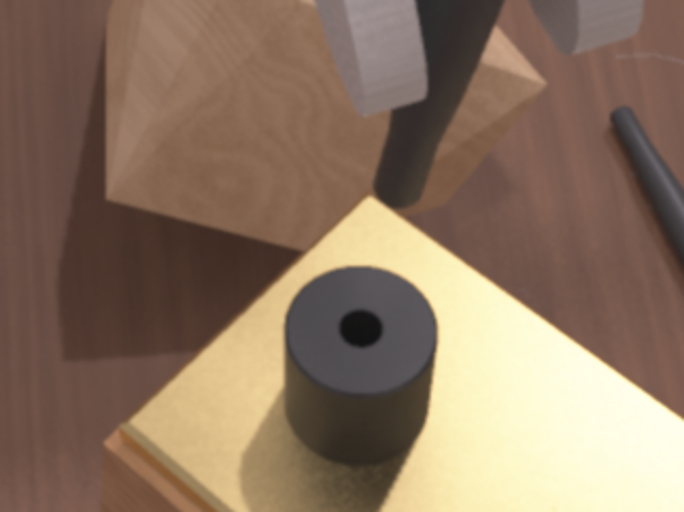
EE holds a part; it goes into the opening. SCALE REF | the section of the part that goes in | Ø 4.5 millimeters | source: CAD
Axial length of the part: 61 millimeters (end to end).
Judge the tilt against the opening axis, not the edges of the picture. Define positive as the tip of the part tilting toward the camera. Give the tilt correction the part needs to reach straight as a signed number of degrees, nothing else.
-2.7

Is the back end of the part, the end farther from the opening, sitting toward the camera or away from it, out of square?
Away from it

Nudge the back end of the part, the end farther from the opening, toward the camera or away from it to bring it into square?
Toward the camera

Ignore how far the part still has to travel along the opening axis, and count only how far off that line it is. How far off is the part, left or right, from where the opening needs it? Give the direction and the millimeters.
2.4 mm right

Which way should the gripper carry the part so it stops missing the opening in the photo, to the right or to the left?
It should carry it to the left.

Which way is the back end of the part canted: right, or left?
It's canted right.

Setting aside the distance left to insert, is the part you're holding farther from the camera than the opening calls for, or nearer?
Nearer

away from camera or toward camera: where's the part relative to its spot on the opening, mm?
toward camera, 7.8 mm
